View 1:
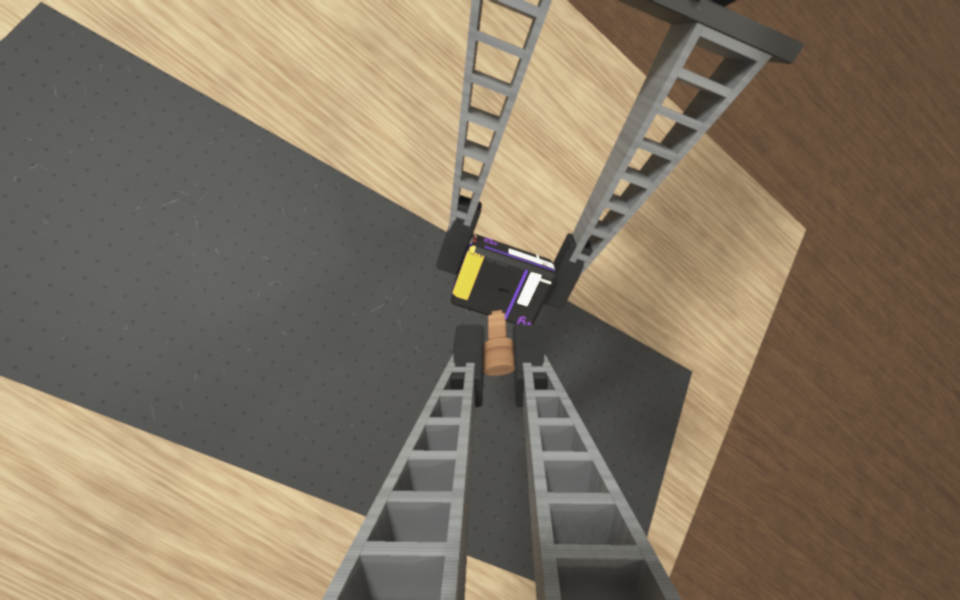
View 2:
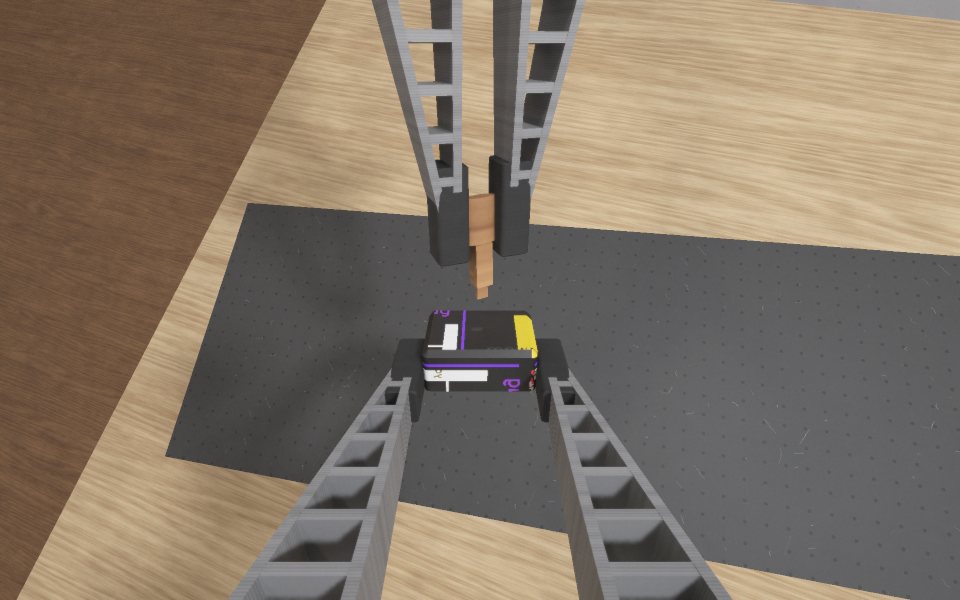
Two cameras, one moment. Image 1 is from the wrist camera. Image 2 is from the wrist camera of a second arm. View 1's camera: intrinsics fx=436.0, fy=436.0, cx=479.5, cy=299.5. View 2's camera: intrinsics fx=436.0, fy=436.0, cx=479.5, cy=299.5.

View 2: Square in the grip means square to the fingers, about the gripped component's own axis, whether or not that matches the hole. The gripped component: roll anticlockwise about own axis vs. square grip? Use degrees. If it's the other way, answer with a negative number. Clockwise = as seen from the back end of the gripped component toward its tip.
8.9

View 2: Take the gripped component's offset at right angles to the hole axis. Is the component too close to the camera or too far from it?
Too far

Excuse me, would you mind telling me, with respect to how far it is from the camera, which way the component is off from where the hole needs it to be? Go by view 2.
Too far from the camera

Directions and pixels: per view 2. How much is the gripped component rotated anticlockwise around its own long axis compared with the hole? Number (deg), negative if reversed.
29.8

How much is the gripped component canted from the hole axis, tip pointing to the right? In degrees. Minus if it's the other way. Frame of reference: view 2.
1.3

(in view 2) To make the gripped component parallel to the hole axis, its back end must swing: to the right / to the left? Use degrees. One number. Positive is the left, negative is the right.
-1.3
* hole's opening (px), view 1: (504, 291)
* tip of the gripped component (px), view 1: (497, 312)
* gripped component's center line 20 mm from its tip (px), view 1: (498, 342)
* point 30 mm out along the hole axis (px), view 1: (505, 331)
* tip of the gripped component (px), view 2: (481, 297)
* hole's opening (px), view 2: (478, 329)
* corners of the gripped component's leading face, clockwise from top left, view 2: (475, 298), (485, 295), (487, 296), (477, 299)
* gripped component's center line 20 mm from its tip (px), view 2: (480, 243)
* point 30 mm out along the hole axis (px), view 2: (477, 249)
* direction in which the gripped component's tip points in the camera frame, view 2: [0.02, 0.88, 0.48]
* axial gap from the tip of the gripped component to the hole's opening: 10.1 mm
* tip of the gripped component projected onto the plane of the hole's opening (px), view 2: (481, 321)
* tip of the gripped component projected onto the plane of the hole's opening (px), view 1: (497, 300)

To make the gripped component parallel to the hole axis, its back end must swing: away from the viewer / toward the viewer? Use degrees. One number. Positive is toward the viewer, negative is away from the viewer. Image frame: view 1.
1.4
